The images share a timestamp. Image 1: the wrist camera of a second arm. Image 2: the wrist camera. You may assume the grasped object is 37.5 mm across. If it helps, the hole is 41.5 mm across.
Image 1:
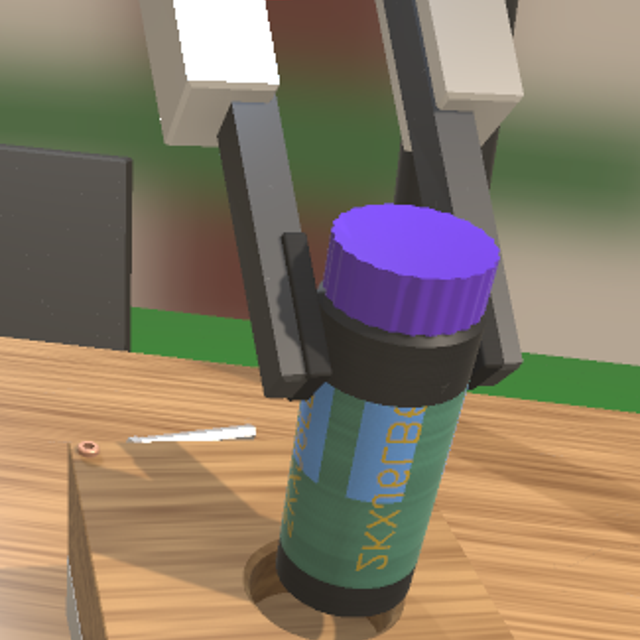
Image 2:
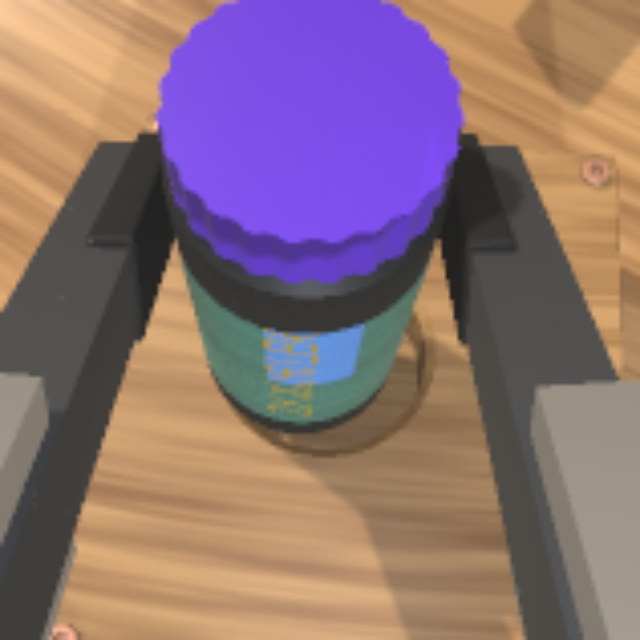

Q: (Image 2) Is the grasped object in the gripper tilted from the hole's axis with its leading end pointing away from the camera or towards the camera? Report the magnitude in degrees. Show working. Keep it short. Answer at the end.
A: If it were straight, the grasped object would be seen about 17° from end-on
It's seen about 17° from end-on
Its back end leans 17 - 17 = 0°
Answer: 0°
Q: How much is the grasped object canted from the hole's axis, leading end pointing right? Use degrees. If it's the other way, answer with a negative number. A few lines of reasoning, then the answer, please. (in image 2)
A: Leading end at (300, 346)
50 mm back along its center line: (304, 250)
If it were straight, that would be at (291, 254)
The difference has a component of 13.3 px right
At about 6.49 px/mm, that's 13.3 / 6.49 = 2.0 mm
Its back end leans asin(2.0 / 50) = 2° that way, so its leading end points left
Answer: -2
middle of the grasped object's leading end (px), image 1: (342, 575)
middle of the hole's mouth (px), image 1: (324, 586)
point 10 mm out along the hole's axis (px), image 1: (331, 558)
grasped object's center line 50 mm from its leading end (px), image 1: (376, 419)
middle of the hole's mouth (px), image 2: (324, 349)
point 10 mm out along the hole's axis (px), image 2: (324, 335)
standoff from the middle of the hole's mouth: 2.9 mm
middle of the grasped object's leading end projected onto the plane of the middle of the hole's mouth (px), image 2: (300, 350)
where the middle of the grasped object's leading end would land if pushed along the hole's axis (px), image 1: (340, 583)
